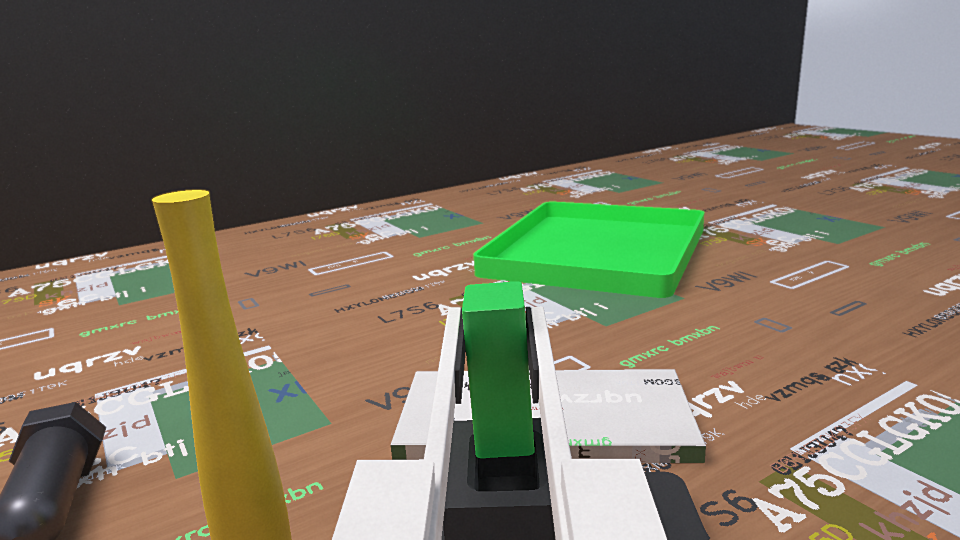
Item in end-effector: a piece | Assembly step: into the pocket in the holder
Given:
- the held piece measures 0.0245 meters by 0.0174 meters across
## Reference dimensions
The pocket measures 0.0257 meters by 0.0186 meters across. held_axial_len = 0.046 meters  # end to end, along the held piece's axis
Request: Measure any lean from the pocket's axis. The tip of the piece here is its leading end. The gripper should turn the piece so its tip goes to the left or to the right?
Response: So the tip goes to the left.
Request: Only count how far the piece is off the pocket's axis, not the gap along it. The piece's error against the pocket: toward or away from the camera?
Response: Away
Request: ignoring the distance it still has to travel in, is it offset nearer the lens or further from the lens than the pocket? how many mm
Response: further from the lens, 10.0 mm
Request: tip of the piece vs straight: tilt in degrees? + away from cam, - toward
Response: -4°
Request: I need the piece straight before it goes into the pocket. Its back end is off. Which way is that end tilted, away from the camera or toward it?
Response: Away from the camera.
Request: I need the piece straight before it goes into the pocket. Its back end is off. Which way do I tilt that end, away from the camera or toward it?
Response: Toward the camera.
